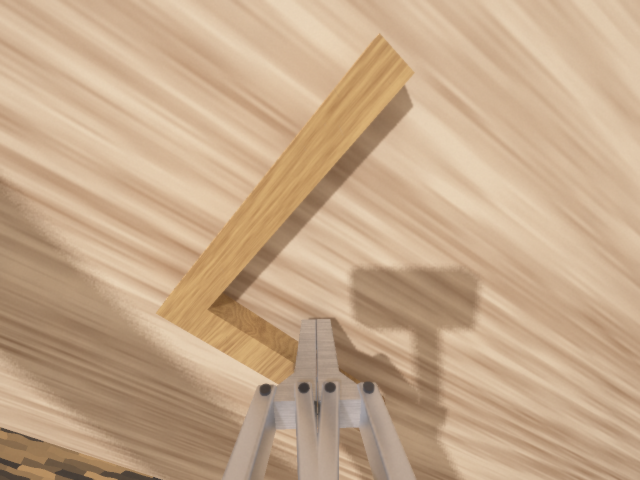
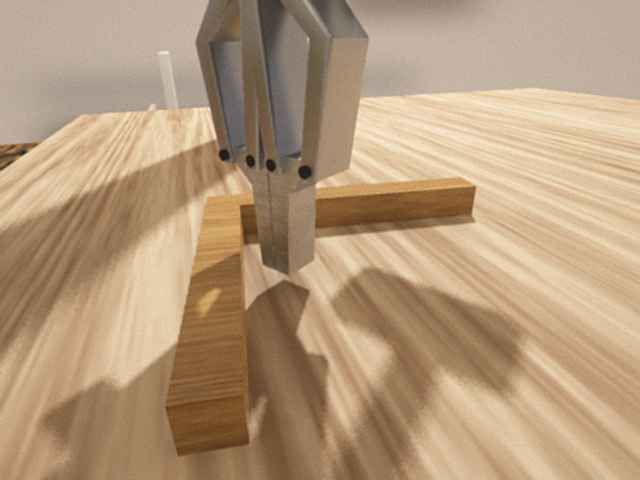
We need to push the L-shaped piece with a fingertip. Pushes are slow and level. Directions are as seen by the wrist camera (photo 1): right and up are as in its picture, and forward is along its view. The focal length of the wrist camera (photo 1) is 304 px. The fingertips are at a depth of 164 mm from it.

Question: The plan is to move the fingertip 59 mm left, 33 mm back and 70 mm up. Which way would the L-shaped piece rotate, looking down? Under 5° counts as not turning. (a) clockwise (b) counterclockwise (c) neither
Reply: c

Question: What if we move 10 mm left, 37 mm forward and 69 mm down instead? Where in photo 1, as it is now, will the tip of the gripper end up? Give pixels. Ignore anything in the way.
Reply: (302, 418)

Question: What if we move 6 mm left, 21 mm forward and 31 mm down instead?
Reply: (307, 372)

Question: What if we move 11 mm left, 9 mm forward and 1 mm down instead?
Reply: (297, 329)

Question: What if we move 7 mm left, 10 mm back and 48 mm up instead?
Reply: (302, 242)

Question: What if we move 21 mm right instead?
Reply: (355, 331)
